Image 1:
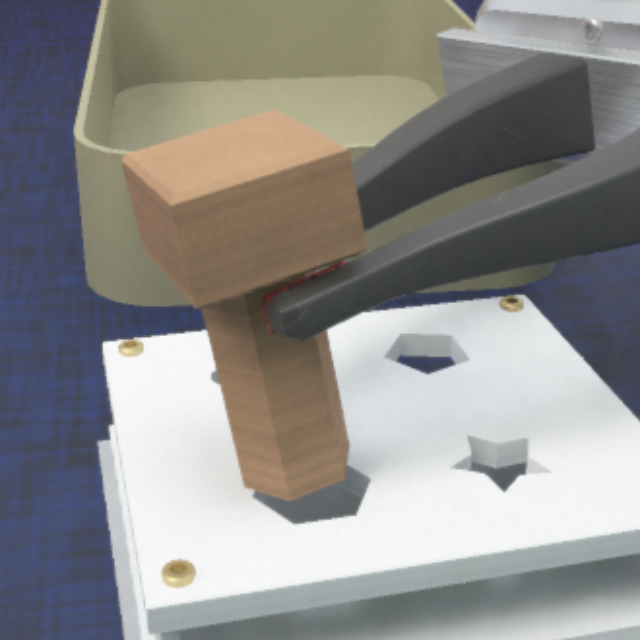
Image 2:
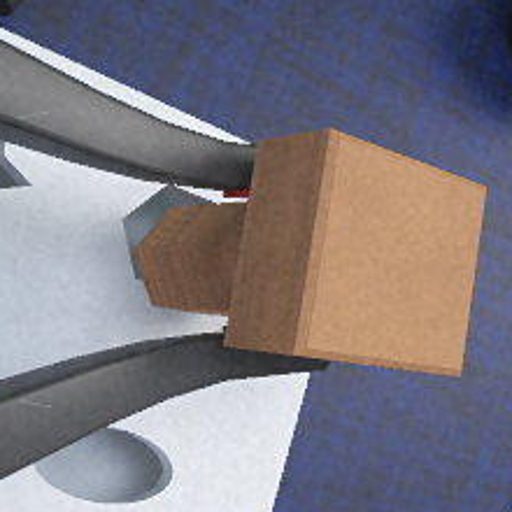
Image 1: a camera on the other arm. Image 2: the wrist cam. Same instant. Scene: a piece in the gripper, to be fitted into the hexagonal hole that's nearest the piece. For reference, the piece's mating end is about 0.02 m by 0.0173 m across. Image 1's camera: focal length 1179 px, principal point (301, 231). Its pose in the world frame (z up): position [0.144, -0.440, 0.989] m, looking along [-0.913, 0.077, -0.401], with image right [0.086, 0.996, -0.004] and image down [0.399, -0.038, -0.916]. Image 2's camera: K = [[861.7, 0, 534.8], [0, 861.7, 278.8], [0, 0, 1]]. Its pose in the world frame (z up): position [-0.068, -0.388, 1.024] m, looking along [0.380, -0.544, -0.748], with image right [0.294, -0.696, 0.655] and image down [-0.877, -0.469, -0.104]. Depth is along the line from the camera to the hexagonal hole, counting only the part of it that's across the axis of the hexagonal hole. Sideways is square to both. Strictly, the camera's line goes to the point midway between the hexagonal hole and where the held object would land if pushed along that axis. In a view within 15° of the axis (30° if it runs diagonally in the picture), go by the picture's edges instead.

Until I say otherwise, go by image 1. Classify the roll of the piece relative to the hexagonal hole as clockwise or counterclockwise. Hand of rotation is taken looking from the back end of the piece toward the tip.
Counterclockwise
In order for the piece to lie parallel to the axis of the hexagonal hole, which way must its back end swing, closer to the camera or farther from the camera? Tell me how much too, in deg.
1° closer
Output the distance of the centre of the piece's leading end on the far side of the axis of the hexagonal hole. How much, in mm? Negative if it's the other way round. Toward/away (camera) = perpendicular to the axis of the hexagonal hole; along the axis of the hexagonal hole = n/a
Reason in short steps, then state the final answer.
Image 1: tip at (297, 465), hexagonal hole at (312, 487)
Image 2: tip at (188, 261), hexagonal hole at (181, 241)
Let g be the gap along the axis, d the offset away from image 1's camera, and s the offset to the right in image 1
s ≈ -2.5 mm
In image 1 it looks 3.7 mm out along the axis: 0.81 g + 0.59 d = 3.7
In image 2 it looks -0.4 mm out along the axis: 0.35 g - 0.78 d - 0.52 s = -0.4
Solving: g = 2.2 mm, d = 3.2 mm
Answer: 3.2
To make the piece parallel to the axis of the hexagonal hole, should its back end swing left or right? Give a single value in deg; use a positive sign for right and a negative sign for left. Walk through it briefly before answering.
Tip at (297, 465)
50 mm back along its center line: (239, 197)
If it were straight, that would be at (296, 195)
The difference has a component of 57.2 px left
At about 6.44 px/mm, that's 57.2 / 6.44 = 8.9 mm
Its back end leans asin(8.9 / 50) = 10° that way, so its tip points right
Answer: 10
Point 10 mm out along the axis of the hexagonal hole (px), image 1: (312, 437)
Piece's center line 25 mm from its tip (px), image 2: (266, 261)
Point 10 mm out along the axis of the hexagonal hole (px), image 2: (202, 232)
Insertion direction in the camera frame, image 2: [-0.66, 0.10, 0.75]
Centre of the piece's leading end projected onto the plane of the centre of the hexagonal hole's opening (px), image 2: (184, 263)
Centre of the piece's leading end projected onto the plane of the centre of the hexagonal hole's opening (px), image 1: (297, 476)
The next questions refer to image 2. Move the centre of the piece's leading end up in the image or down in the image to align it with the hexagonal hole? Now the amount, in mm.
3.9 mm up
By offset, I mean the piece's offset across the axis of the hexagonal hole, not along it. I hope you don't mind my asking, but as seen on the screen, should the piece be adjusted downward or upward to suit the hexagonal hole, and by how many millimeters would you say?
Upward, 3.9 mm
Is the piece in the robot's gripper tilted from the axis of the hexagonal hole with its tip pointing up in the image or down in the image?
Up
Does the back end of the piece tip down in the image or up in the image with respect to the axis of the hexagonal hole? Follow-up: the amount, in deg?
9° down
